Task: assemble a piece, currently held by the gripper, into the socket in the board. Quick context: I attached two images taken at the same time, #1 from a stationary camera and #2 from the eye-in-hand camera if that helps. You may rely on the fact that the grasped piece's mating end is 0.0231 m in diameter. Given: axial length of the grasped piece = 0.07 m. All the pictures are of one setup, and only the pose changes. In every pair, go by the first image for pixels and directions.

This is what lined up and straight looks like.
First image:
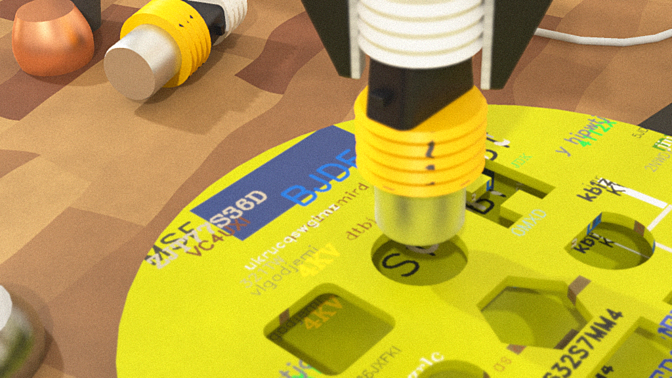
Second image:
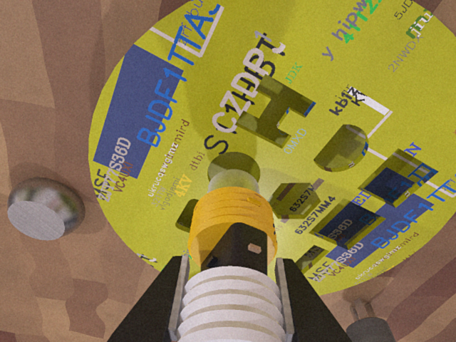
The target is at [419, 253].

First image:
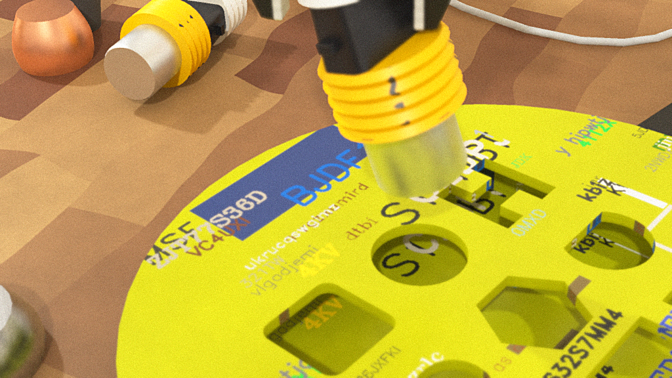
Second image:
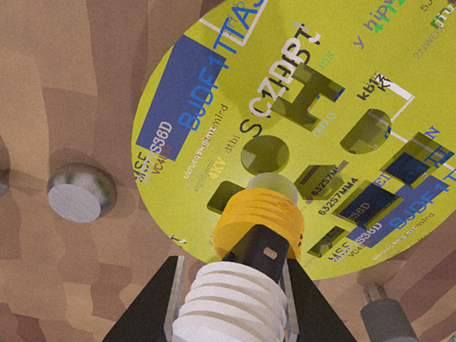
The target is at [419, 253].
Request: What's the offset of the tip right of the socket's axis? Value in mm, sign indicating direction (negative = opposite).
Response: 1
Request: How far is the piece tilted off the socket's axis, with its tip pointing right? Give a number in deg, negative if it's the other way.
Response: 16
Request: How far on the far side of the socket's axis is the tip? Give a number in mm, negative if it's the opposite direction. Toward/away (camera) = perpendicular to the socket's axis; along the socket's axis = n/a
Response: -2
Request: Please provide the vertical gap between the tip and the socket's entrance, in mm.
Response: 28 mm

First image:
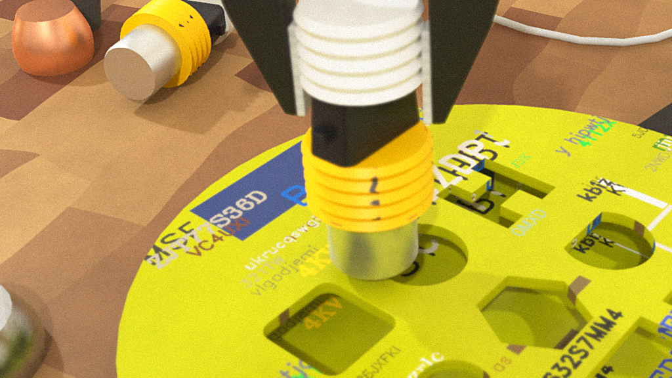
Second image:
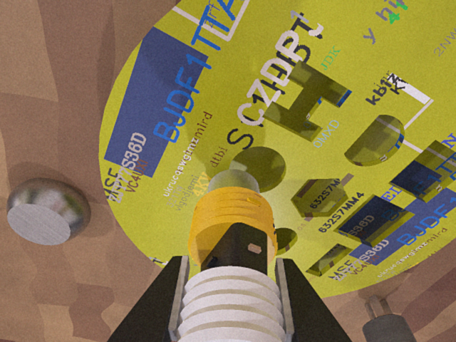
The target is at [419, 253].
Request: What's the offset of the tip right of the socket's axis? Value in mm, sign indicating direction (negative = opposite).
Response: -12
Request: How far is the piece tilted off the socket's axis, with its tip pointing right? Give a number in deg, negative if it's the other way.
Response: 2
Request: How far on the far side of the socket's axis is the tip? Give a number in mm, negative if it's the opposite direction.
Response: -5
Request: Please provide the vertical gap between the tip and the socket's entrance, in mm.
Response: 4 mm

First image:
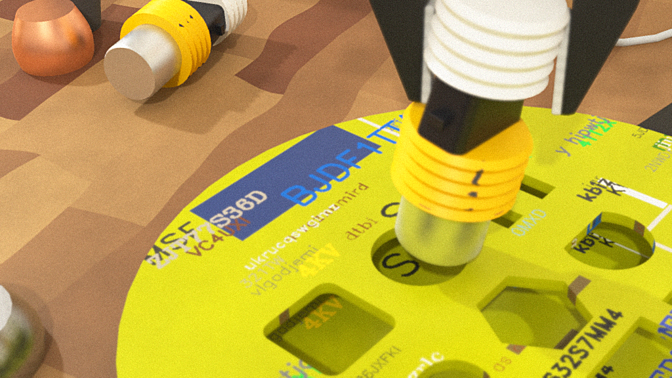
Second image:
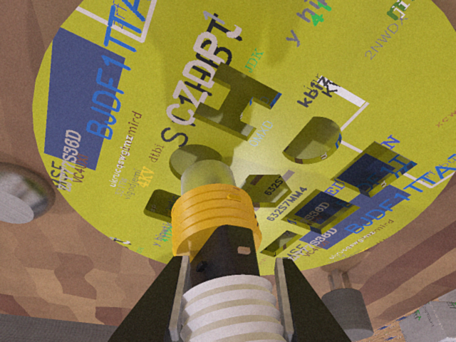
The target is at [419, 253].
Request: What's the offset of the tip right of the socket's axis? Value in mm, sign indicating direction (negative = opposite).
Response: 5
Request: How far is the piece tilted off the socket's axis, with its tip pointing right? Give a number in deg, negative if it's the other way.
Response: -11
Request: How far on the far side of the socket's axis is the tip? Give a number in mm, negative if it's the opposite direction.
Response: -1
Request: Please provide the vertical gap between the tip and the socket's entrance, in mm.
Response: 7 mm

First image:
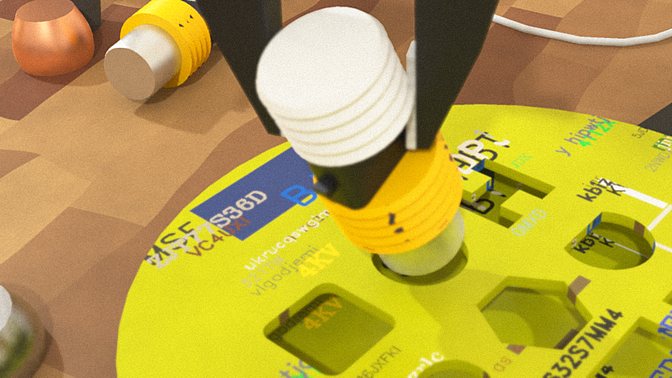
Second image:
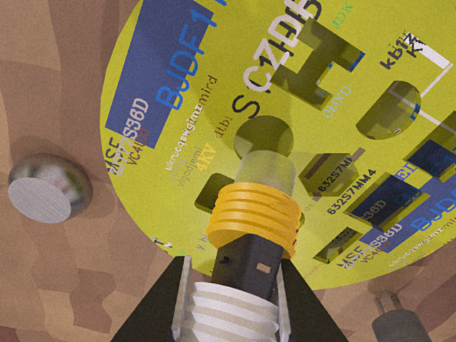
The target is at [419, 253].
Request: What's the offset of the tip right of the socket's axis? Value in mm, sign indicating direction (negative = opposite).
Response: 1
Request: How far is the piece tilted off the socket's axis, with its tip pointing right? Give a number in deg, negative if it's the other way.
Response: 18
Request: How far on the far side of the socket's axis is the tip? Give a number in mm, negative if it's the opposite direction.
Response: -6
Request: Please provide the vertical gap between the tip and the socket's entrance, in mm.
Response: 10 mm

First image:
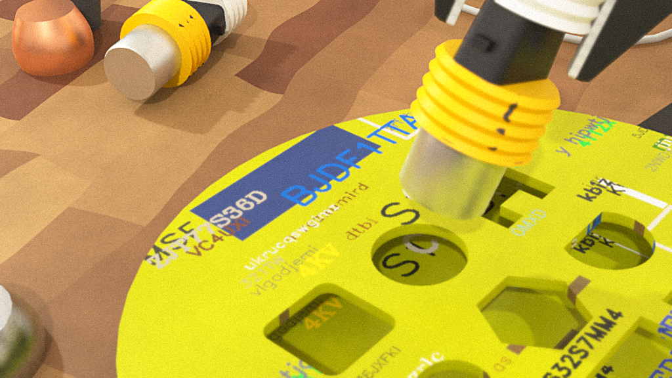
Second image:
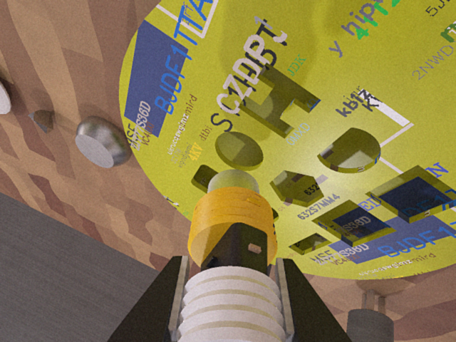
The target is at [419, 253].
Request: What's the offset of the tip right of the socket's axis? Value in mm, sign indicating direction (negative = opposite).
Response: 5
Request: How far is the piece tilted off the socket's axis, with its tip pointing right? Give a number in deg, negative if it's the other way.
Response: -22
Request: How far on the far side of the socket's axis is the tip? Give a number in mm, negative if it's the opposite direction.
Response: -3
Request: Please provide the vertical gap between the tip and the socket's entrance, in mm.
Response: 22 mm
